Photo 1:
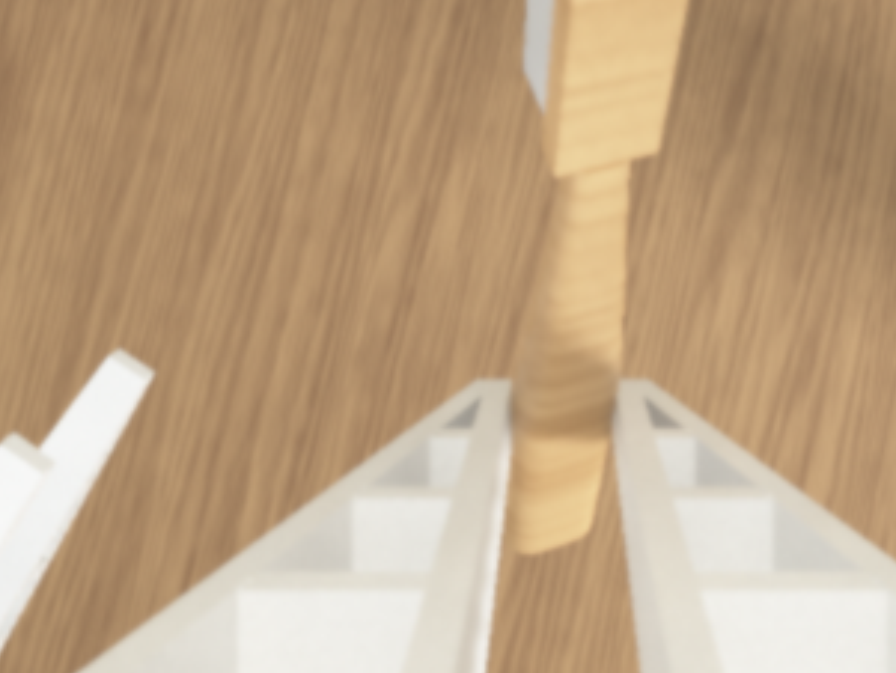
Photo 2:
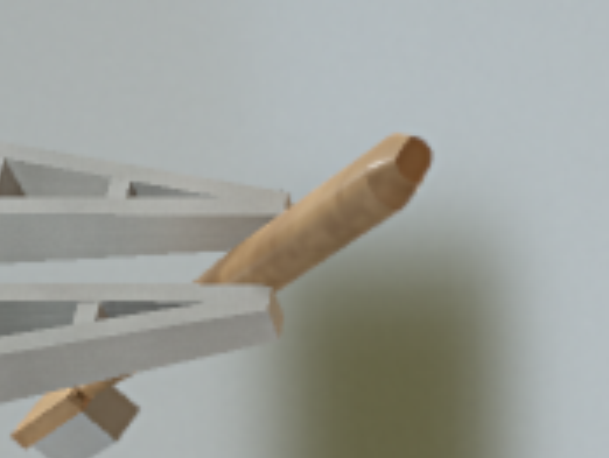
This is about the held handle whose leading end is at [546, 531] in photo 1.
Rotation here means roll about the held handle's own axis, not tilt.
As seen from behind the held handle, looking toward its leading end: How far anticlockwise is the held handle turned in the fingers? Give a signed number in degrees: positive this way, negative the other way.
20
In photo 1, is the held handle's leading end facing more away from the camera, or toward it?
away
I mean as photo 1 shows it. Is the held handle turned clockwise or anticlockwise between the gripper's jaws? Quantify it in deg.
20° anticlockwise
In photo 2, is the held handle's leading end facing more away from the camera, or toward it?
toward
